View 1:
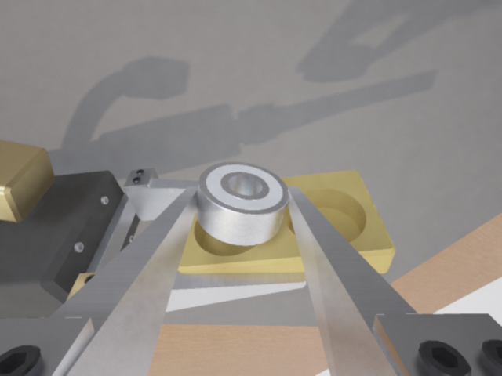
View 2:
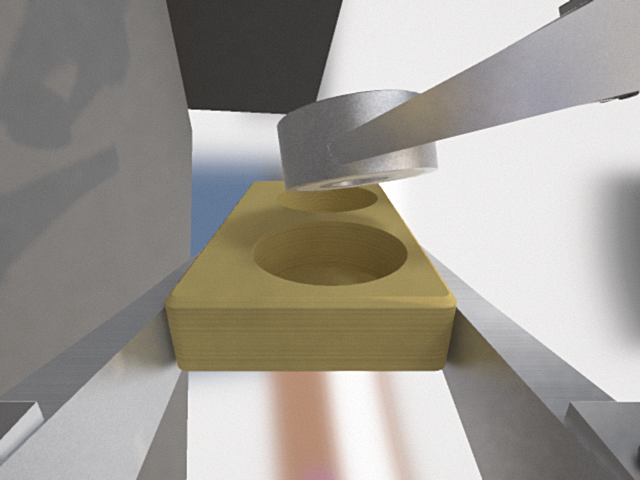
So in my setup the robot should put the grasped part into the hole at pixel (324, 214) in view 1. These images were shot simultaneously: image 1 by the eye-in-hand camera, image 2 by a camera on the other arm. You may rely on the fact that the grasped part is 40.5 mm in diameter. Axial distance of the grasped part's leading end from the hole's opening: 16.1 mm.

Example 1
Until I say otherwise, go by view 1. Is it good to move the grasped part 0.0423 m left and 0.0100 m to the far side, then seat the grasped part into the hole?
No. That move goes the wrong way. Tilt the grasped part's tail end 18° left and 9° to the near side, pivoting on its leading end. Move the grasped part 0.0423 m right and 0.0100 m to the far side. Then push it straight in.
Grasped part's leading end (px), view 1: (239,213)
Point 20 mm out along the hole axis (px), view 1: (326,186)
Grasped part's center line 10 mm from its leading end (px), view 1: (242,197)
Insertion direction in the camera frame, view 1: [0.13, 0.73, 0.67]
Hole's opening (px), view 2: (326,196)
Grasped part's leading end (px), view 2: (359,181)
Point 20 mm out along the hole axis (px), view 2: (326,145)
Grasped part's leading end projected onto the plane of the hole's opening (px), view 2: (357,236)
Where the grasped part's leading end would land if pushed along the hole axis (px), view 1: (244,234)
